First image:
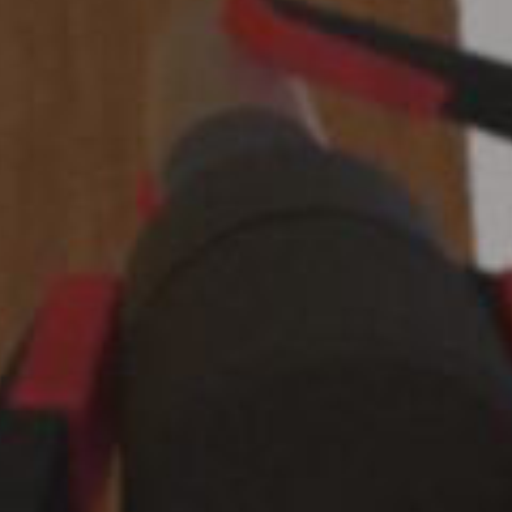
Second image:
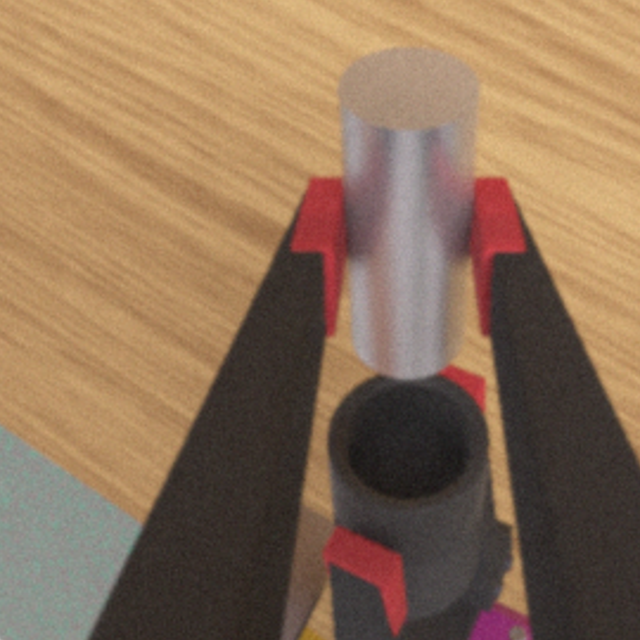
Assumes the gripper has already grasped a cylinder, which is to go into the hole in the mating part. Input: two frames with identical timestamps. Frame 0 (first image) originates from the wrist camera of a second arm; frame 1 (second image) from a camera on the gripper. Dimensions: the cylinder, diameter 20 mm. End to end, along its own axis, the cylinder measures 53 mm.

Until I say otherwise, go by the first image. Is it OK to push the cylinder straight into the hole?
Yes. It's lined up and straight, so guide it straight in.
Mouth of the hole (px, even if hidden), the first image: [289, 303]
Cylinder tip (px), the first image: [247, 194]
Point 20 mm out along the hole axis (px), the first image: [271, 229]
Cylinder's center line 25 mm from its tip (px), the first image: [232, 128]
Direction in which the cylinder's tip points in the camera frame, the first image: [0.13, 0.31, -0.94]
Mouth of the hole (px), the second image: [408, 435]
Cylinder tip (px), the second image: [408, 331]
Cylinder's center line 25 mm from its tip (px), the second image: [408, 229]
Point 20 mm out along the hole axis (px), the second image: [408, 371]
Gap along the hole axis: 28 mm
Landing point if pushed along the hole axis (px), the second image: [407, 425]
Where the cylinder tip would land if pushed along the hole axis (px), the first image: [269, 293]
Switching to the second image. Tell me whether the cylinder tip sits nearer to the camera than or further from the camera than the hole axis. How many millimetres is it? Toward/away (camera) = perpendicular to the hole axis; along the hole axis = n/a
Further, 2 mm
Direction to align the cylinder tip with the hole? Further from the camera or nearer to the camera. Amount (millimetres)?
Nearer, 2 mm
